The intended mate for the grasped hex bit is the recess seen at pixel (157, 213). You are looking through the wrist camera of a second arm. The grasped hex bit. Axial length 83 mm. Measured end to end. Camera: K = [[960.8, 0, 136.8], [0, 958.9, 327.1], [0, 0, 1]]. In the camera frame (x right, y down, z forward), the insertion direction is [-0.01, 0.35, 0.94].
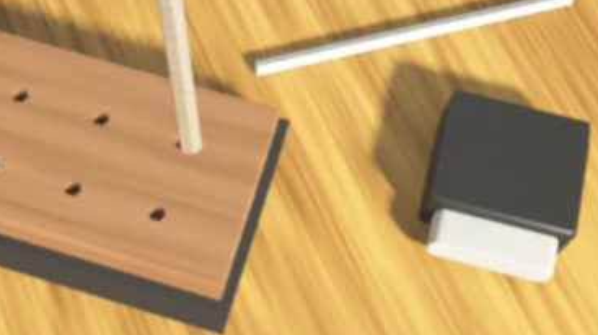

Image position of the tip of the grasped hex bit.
(191, 147)
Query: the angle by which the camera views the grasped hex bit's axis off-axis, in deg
48
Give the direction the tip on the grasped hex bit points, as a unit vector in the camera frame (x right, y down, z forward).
[0.15, 0.60, 0.78]
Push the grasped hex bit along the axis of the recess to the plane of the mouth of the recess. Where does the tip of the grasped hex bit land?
(178, 258)
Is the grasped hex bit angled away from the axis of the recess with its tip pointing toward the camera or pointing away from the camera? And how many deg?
16° toward
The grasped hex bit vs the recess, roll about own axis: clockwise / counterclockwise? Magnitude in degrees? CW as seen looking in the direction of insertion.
0°
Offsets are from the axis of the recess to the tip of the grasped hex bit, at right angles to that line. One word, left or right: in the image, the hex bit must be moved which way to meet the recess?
left
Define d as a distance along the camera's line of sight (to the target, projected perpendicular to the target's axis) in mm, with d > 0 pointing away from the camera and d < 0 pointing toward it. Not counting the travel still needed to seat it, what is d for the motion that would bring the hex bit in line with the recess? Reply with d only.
9.9
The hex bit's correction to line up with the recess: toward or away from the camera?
Away
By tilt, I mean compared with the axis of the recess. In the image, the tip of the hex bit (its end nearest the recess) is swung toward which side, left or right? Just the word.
right
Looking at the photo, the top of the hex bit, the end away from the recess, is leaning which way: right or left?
left
